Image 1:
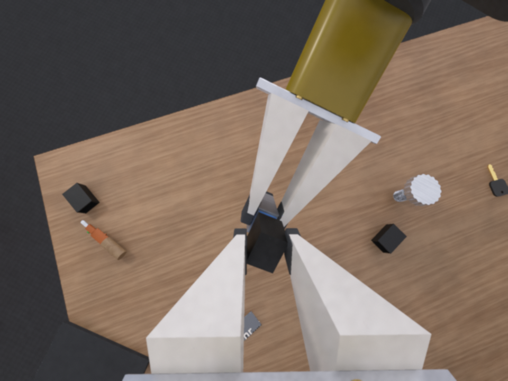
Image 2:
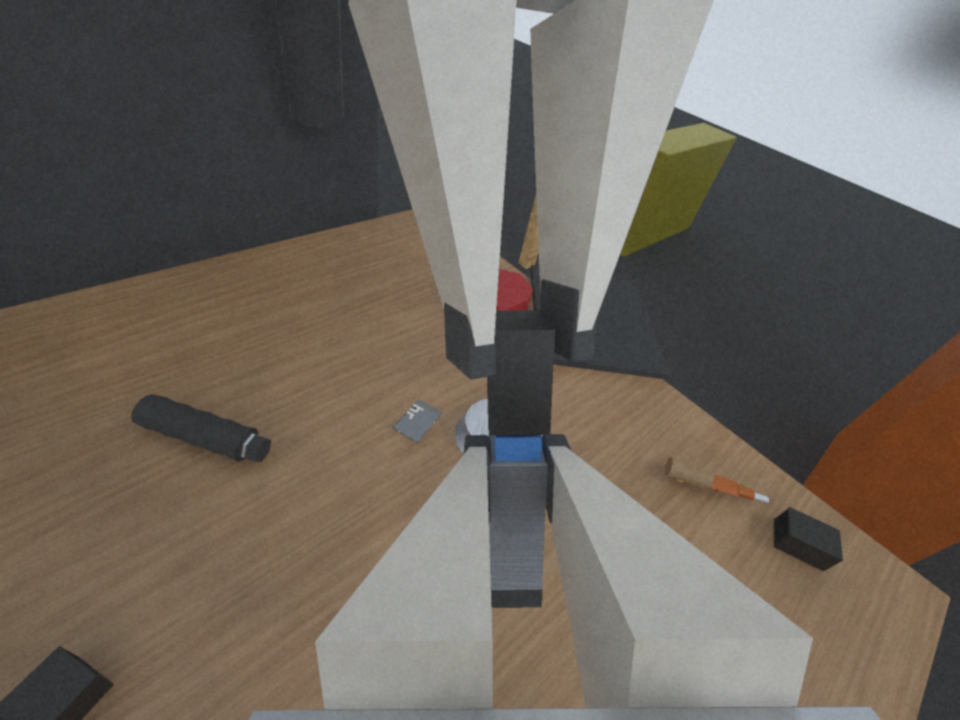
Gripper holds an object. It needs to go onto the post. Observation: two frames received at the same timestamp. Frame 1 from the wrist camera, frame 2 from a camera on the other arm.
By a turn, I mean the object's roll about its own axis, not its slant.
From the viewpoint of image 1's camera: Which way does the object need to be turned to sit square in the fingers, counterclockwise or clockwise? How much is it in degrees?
24° counterclockwise
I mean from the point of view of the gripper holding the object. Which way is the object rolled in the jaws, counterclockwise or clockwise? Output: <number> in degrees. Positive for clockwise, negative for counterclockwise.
+24
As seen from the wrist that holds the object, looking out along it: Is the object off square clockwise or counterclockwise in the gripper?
Clockwise
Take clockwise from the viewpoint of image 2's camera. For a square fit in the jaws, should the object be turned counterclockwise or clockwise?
Counterclockwise
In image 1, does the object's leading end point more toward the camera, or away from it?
Away
